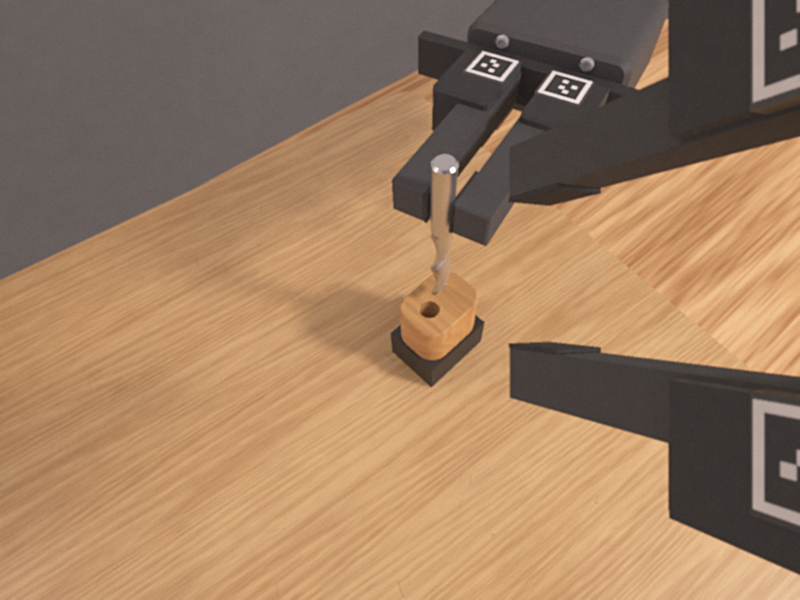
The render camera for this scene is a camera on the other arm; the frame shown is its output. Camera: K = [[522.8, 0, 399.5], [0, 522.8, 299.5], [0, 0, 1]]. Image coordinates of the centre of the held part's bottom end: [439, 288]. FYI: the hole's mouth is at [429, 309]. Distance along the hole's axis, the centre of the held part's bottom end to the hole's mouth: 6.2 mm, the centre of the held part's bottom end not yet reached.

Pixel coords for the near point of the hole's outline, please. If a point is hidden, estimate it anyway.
[428, 317]
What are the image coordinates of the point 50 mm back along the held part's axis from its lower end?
[442, 208]
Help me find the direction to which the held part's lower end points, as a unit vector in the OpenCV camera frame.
[0.04, 0.50, 0.86]
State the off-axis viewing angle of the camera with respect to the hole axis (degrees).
32°
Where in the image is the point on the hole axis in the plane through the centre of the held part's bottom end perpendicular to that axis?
[429, 300]
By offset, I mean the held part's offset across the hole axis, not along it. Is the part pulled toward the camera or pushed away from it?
pushed
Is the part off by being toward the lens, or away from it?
Away from the lens, 6.1 mm.
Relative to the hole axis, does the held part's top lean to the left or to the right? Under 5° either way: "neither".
neither
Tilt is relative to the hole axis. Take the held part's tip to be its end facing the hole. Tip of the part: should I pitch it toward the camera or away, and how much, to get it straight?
Toward, 3°
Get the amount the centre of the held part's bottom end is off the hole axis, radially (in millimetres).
7.2 mm
